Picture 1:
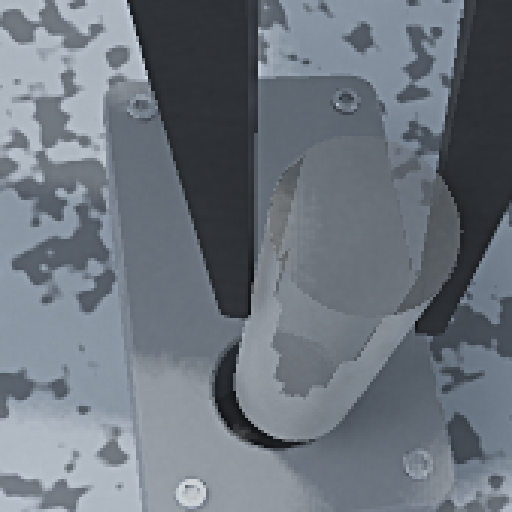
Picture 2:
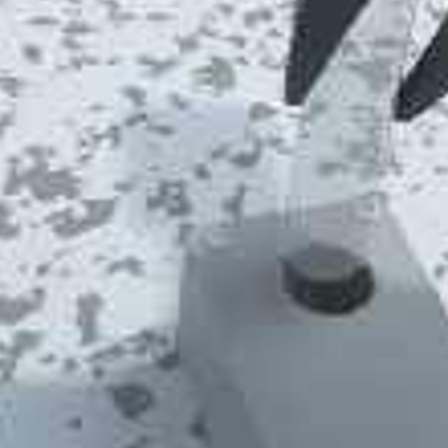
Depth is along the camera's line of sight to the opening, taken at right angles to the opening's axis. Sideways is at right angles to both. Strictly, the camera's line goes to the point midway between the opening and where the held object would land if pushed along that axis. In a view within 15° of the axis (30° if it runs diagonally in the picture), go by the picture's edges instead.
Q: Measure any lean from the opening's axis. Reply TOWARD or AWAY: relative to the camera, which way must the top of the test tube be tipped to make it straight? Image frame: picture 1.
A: AWAY
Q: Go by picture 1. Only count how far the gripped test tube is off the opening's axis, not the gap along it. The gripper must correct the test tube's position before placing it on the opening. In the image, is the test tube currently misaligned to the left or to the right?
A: To the right
